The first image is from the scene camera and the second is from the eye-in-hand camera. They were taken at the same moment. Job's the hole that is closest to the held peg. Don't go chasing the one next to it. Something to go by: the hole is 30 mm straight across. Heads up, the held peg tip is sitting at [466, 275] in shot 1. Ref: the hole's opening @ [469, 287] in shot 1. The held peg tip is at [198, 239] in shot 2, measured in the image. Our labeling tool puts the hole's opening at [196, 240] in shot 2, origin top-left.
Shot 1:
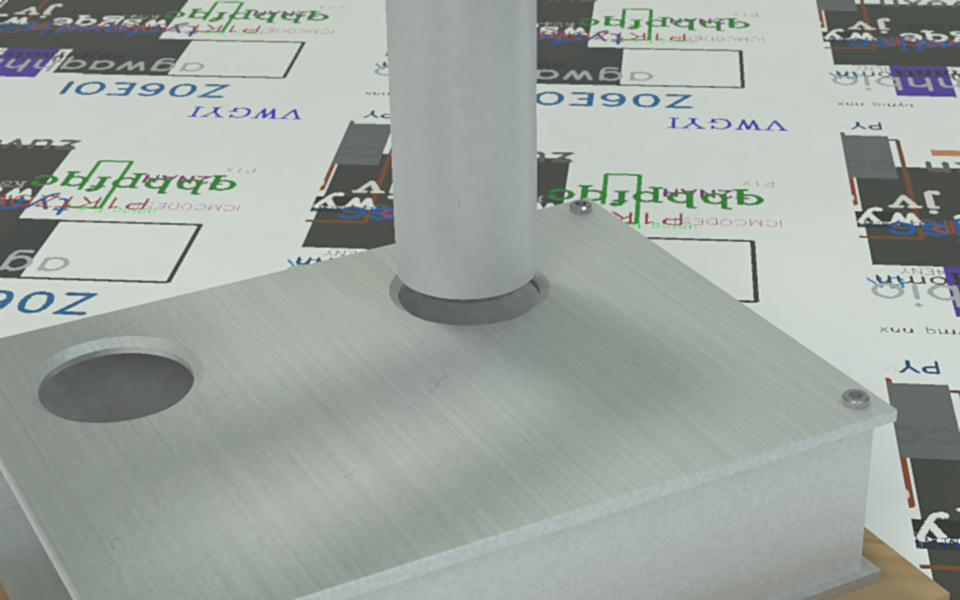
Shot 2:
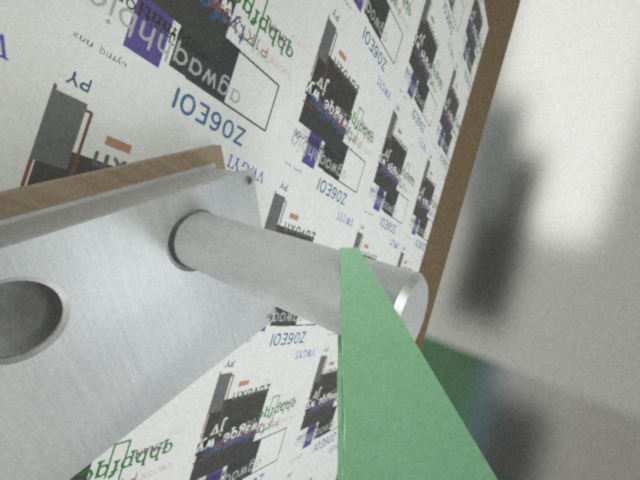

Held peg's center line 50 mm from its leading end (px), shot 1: [461, 50]
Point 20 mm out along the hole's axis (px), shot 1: [467, 201]
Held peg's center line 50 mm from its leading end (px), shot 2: [266, 264]
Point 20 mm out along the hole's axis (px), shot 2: [220, 249]
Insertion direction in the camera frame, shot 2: [-0.80, -0.22, 0.56]
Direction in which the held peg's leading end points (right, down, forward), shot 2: [-0.80, -0.22, 0.56]
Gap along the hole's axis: 2 mm
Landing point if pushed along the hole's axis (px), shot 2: [196, 238]
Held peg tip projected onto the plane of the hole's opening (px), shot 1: [467, 285]
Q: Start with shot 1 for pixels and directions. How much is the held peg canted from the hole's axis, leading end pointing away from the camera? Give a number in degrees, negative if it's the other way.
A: 0.0
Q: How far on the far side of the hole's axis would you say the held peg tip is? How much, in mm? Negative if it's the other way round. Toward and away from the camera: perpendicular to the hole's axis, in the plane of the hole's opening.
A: 1
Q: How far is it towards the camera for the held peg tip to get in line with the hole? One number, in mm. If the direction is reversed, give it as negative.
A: 1
